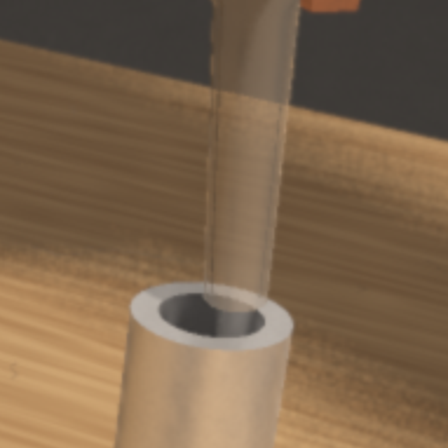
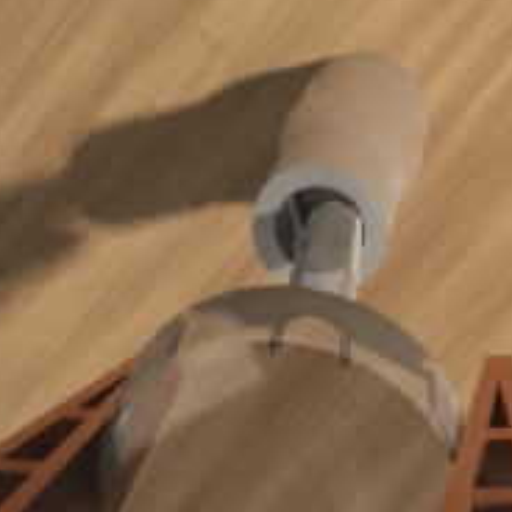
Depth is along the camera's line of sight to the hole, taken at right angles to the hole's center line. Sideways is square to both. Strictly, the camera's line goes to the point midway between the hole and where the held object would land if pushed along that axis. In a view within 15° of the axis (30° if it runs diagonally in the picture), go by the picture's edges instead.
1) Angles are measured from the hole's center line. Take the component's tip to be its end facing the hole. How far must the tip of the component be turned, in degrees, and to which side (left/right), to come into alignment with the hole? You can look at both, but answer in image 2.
3 degrees, right
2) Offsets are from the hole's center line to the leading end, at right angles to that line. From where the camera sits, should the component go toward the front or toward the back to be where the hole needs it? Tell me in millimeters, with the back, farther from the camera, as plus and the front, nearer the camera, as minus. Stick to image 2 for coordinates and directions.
+3 mm
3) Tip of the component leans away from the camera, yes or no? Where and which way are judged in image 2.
No
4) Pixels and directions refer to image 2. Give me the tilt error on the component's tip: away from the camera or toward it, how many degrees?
Toward the camera, 4°
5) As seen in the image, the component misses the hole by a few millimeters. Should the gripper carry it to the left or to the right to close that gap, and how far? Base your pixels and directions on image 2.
To the left, 2 mm
